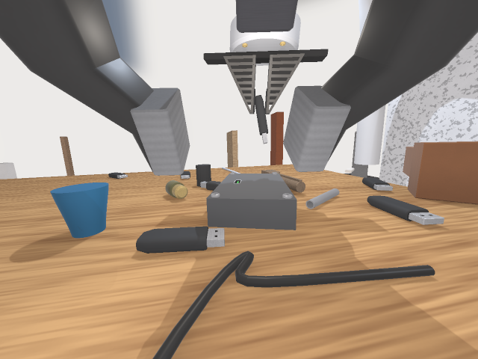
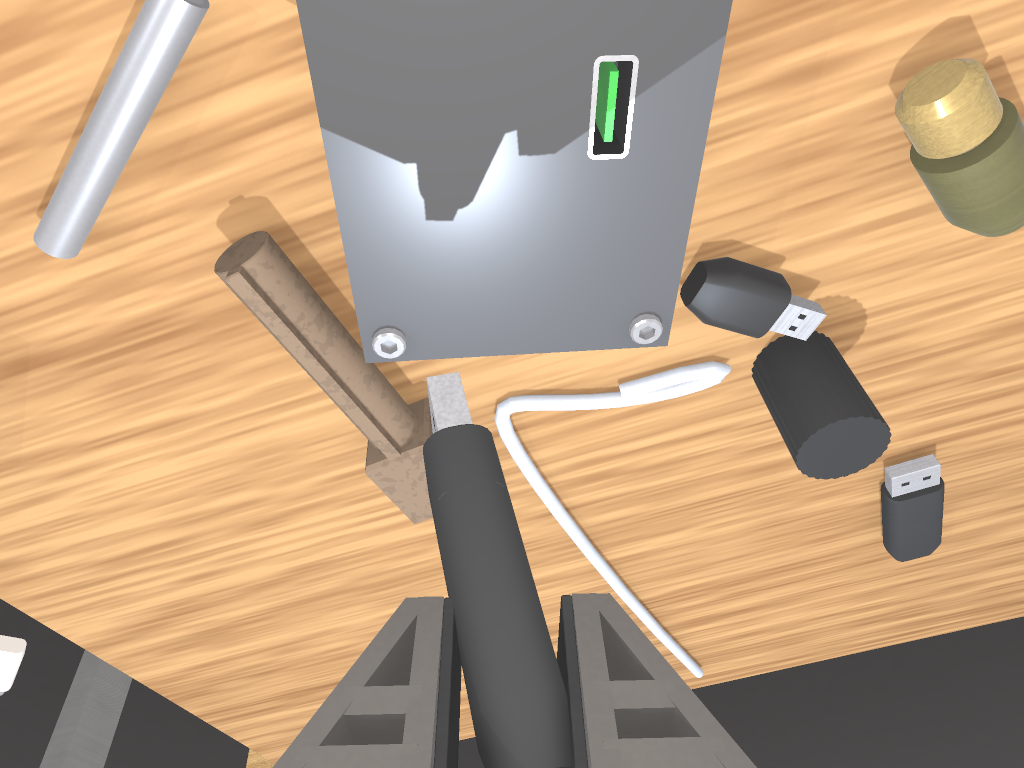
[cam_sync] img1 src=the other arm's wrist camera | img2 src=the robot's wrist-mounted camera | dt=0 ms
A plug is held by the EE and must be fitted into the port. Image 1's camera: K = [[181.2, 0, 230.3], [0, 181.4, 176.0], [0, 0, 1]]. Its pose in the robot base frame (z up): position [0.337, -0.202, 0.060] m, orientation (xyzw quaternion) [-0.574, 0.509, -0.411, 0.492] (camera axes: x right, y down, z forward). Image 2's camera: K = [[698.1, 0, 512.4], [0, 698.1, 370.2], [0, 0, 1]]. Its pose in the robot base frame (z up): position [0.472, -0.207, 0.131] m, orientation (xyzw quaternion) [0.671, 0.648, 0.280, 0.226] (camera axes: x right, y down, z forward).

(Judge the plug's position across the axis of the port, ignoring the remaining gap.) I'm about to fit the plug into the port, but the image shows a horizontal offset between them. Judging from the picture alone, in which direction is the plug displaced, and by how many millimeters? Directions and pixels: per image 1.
Right, 29.6 mm.
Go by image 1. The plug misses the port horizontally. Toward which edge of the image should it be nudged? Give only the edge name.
left
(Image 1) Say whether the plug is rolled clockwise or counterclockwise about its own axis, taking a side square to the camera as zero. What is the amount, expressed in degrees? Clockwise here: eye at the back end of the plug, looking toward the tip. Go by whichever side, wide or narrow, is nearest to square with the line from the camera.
Can't tell exactly from this view: somewhere between 28° clockwise and 8° counterclockwise. I'd look again from closer, or from another side.
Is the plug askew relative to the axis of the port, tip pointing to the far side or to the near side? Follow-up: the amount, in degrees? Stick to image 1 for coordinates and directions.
near side, 5°
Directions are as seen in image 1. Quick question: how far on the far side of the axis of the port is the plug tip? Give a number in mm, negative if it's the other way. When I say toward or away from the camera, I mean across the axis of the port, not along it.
26.3
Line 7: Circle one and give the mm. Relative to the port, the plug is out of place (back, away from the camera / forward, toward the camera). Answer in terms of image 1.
Back, away from the camera, 26.3 mm
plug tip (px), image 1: (265, 143)
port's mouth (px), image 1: (237, 181)
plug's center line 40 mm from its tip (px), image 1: (259, 106)
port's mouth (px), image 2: (612, 109)
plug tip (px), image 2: (445, 407)
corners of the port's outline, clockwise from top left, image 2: (599, 61), (633, 60), (623, 153), (592, 154)
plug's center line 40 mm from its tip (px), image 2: (512, 689)
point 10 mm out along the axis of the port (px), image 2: (624, 135)
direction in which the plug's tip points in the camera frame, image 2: [-0.24, -0.70, 0.67]
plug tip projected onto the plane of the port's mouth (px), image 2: (443, 262)
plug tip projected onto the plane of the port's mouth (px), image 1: (265, 176)
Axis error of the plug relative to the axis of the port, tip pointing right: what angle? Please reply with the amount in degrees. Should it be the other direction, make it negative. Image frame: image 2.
-8
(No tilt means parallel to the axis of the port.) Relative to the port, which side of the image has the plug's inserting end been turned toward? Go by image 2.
Left
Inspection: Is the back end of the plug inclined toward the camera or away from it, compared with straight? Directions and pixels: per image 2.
The back end is inclined 6° away from the camera.
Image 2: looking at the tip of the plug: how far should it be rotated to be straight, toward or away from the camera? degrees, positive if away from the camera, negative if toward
+6°
